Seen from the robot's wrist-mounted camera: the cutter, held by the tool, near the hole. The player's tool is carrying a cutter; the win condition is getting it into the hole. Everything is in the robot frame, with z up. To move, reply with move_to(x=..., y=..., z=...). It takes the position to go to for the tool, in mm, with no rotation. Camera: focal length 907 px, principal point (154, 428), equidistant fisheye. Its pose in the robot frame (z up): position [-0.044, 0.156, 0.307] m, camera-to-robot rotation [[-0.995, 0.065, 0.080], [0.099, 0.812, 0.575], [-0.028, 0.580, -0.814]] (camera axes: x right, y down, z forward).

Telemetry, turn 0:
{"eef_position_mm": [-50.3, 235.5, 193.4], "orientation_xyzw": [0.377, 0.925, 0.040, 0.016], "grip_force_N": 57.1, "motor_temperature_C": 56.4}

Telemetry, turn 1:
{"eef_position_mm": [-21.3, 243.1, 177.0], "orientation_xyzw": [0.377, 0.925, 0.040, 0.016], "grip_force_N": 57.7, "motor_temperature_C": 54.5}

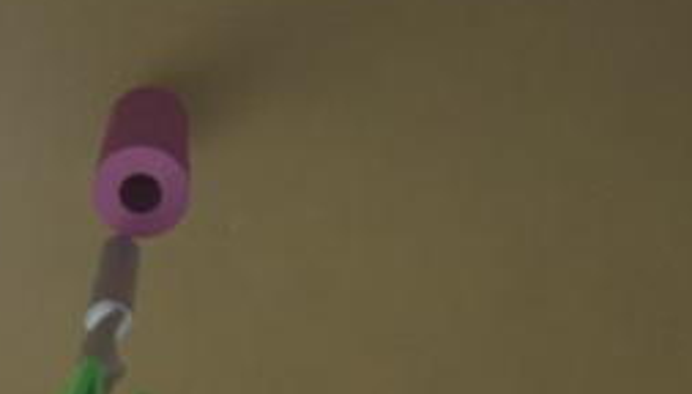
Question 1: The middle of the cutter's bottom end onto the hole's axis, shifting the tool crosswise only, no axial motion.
move_to(x=-27.2, y=230.6, z=177.0)

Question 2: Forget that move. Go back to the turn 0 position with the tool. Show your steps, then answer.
Now at [-21.3, 243.1, 177.0]
Move by [-29.0, -7.6, 16.4]
x: -21.3 - 29.0 = -50.3
y: 243.1 - 7.6 = 235.5
z: 177.0 + 16.4 = 193.4
Final answer: move_to(x=-50.3, y=235.5, z=193.4)

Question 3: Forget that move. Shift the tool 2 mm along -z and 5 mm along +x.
move_to(x=-16.3, y=243.1, z=175.0)
